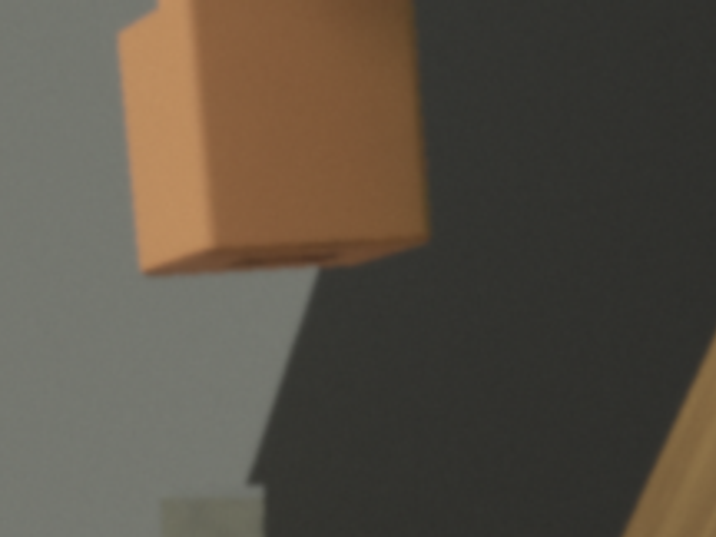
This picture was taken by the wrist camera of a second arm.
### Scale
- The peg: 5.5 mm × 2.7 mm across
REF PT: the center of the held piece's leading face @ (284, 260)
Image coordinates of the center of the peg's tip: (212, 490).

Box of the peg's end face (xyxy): [160, 484, 263, 496]
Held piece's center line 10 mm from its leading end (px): (267, 58)
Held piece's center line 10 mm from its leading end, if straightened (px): (286, 55)
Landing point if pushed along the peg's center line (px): (281, 489)
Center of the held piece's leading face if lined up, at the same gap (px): (212, 261)
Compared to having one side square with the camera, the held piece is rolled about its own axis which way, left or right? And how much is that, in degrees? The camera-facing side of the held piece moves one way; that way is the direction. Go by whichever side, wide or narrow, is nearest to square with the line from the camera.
Right, 23°
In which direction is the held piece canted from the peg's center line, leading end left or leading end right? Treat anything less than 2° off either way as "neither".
Right
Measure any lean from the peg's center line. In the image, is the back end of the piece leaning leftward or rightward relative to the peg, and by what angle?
Leftward, 6°
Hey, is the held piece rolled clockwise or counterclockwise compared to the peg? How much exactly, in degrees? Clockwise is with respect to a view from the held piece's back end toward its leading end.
Counterclockwise, 22°
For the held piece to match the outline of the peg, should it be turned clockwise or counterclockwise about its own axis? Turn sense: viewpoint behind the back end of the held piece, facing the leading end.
Clockwise
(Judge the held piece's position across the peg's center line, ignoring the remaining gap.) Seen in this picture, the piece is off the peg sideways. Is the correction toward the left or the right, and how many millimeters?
Toward the left, 3.7 mm
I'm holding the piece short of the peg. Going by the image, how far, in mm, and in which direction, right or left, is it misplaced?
3.7 mm, right
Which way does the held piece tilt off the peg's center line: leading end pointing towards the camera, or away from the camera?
Towards
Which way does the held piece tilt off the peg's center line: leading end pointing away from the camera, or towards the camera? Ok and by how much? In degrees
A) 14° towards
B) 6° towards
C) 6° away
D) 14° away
A
